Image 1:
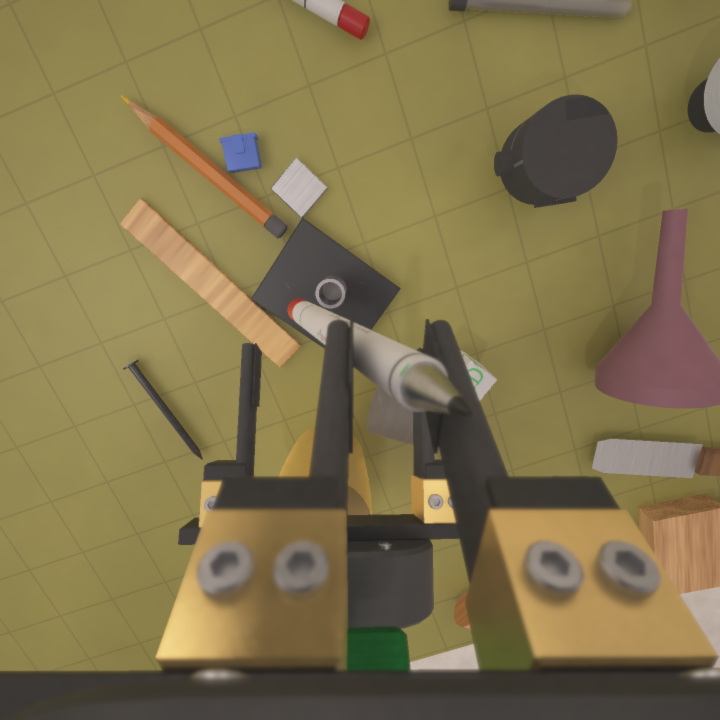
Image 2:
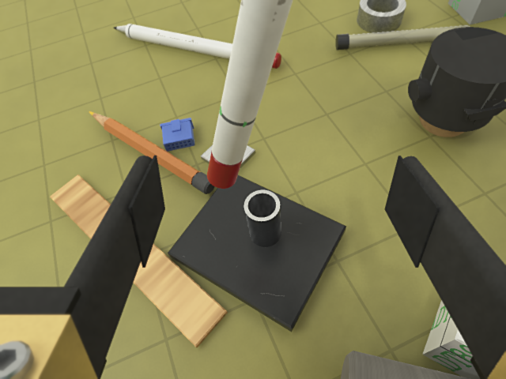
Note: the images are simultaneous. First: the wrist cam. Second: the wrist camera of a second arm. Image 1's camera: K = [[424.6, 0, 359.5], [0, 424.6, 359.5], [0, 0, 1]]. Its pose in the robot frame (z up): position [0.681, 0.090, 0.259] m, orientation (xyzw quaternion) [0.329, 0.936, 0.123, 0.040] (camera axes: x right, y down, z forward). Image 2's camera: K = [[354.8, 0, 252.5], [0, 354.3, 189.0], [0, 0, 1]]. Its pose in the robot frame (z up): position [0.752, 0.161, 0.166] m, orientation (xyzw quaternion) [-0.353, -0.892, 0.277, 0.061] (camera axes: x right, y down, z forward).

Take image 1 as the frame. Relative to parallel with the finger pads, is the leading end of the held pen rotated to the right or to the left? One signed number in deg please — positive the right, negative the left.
-18
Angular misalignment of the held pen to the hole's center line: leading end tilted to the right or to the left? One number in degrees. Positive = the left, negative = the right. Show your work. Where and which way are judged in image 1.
Leading end at (298,309)
50 mm back along its center line: (323,325)
If it were straight, that would be at (279,330)
The difference has a component of 43.8 px to the right
At about 2.87 px/mm, that's 43.8 / 2.87 = 15.3 mm
Its rear end leans asin(15.3 / 50) = 18° that way, so its leading end points to the left
Answer: 18
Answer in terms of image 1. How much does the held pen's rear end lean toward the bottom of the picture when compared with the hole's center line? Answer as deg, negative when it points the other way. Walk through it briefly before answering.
Leading end at (298,309)
50 mm back along its center line: (323,325)
If it were straight, that would be at (279,330)
The difference has a component of 3.8 px toward the top of the picture
At about 2.82 px/mm, that's 3.8 / 2.82 = 1.3 mm
Its rear end leans asin(1.3 / 50) = 1° that way, so its leading end points toward the bottom of the picture
Answer: -1
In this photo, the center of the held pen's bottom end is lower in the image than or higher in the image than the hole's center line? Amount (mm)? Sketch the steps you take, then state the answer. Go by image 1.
Leading end at (298,309), hole at (330,293)
Gap along the axis ≈ 29.1 mm
Pushed straight in, it lands at (306,302)
Its miss has a component of 8.3 px toward the bottom of the picture
Scale that way ≈ 1.91 px/mm
Offset = 8.3 / 1.91 = 4.3 mm
Answer: 4.3 mm lower
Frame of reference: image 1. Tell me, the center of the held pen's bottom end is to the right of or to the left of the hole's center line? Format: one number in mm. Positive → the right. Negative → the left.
-12.9
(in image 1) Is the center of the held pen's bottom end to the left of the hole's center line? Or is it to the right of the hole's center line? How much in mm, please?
12.9 mm left
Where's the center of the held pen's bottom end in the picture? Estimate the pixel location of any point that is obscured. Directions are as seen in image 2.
(221,178)
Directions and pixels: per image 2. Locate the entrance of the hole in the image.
(261,205)
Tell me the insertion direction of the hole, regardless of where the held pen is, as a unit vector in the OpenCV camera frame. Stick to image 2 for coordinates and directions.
[0.09, 0.54, 0.84]
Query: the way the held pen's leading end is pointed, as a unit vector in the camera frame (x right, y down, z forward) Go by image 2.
[-0.22, 0.56, 0.80]
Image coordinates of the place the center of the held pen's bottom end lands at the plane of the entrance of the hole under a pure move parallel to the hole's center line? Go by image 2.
(232,216)
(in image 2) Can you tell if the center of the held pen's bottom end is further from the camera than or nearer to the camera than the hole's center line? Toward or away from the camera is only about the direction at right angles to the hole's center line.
Nearer
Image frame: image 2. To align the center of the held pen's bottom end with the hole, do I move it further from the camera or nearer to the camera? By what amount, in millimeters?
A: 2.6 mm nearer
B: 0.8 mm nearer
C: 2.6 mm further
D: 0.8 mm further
C
